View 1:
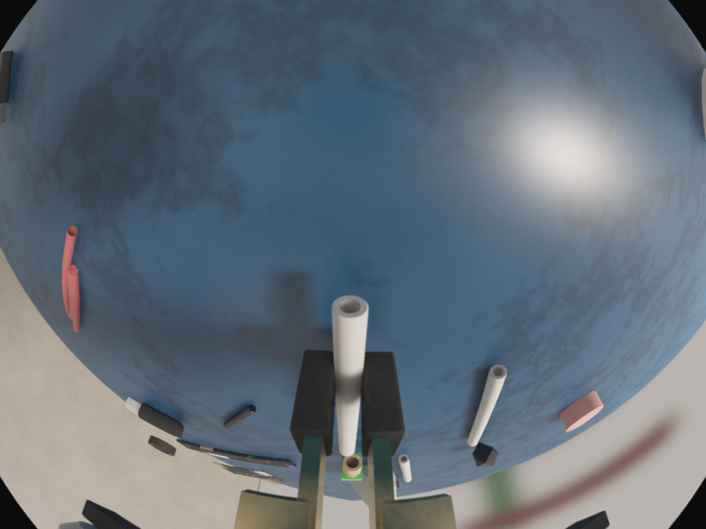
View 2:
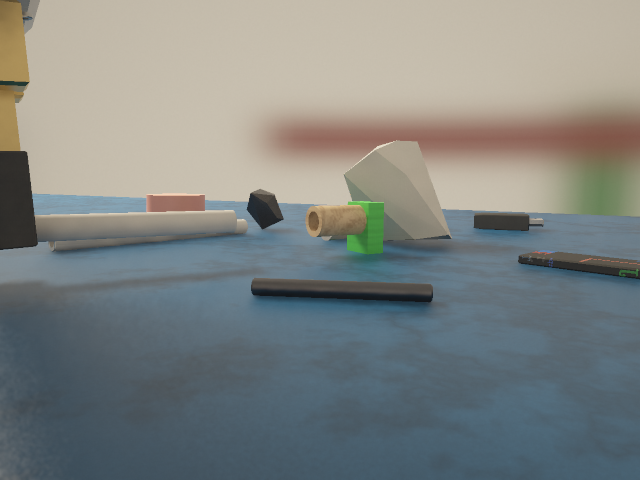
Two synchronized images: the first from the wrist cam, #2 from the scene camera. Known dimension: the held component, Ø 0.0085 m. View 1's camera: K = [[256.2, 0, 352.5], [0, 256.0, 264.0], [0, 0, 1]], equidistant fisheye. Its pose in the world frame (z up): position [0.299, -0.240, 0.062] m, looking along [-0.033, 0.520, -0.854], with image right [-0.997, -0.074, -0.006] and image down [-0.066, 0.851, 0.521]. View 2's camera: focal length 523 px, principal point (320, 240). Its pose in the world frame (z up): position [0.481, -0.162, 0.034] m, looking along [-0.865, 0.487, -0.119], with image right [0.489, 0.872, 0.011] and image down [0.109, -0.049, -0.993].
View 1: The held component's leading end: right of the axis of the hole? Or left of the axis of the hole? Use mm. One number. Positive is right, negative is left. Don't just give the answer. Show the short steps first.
Tip at (347, 449), hole at (352, 462)
Gap along the axis ≈ 38.5 mm
Pushed straight in, it lands at (346, 464)
Its miss has a component of 5.8 px left
Scale that way ≈ 1.49 px/mm
Offset = 5.8 / 1.49 = 3.9 mm
So: -3.9
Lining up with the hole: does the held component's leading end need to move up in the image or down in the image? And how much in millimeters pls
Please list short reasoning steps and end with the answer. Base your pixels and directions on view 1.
Tip at (347, 449), hole at (352, 462)
Gap along the axis ≈ 38.5 mm
Pushed straight in, it lands at (346, 464)
Its miss has a component of 2.3 px down in the image
Scale that way ≈ 1.3 px/mm
Offset = 2.3 / 1.3 = 1.8 mm
So: up, 1.8 mm
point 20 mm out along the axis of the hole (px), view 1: (353, 455)
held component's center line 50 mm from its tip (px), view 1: (347, 414)
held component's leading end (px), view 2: (232, 221)
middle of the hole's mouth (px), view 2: (313, 221)
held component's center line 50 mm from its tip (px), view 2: (91, 226)
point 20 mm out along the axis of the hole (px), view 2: (271, 223)
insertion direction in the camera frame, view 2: [0.85, -0.05, 0.53]
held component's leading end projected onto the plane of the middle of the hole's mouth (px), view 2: (318, 217)
